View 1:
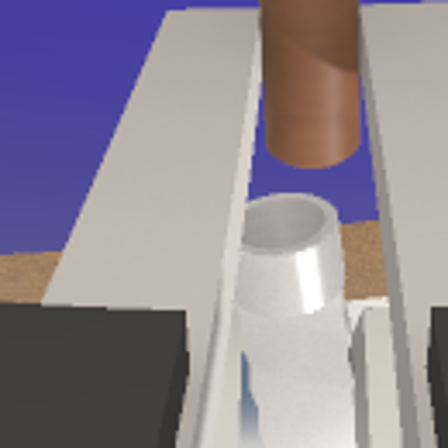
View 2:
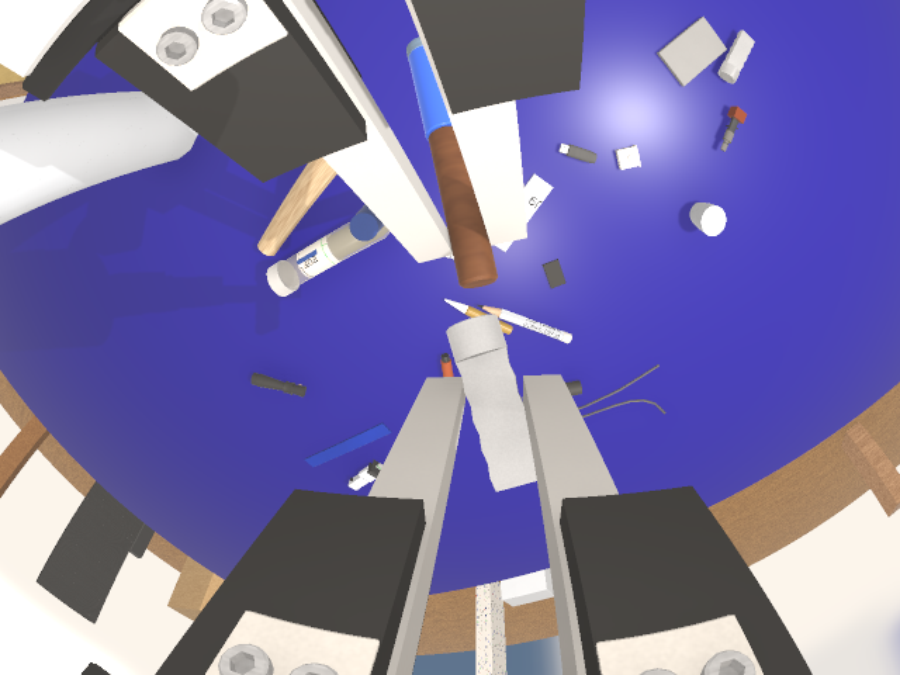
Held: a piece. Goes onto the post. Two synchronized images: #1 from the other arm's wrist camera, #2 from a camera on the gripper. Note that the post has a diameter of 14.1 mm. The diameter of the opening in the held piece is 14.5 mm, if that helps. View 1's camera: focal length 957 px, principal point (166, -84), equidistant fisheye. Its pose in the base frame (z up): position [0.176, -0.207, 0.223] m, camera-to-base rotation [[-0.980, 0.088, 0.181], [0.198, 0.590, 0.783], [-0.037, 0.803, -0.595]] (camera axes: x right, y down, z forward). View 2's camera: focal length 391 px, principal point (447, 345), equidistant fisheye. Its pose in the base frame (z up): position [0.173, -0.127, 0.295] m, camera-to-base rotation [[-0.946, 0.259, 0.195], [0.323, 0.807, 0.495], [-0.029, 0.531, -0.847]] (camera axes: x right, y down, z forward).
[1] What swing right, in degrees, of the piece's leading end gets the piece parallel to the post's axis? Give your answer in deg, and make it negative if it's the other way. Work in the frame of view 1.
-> 6

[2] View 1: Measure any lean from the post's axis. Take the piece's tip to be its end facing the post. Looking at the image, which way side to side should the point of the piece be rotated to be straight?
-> Right

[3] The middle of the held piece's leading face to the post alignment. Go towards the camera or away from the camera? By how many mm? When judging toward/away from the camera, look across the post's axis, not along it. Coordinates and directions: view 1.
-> 1.0 mm away

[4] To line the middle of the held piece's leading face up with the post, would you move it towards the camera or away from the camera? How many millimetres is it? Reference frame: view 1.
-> 1.0 mm away

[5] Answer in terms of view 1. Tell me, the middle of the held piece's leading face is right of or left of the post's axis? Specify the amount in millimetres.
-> 5.4 mm left

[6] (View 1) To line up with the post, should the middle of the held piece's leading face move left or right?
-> Right

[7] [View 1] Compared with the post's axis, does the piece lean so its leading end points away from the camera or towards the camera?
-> Away

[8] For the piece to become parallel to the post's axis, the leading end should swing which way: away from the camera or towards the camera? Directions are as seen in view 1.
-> Towards
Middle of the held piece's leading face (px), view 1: (278, 222)
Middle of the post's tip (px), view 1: (312, 146)
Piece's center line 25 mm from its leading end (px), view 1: (297, 343)
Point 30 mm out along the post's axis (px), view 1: (313, 296)
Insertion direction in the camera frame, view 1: [-0.08, -0.95, -0.31]
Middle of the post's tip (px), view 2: (479, 283)
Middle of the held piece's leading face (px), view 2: (471, 323)
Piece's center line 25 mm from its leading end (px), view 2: (493, 392)
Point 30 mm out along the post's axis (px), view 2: (496, 367)
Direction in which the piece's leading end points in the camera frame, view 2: [-0.28, -0.95, 0.16]
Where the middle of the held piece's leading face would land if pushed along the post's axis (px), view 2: (464, 286)
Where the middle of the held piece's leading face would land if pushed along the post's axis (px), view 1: (276, 151)

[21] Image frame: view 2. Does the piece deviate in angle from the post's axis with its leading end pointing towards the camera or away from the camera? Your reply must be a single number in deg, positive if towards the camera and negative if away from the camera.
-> -5

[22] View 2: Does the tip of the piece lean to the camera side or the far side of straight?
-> It leans to the far side, by 5°.
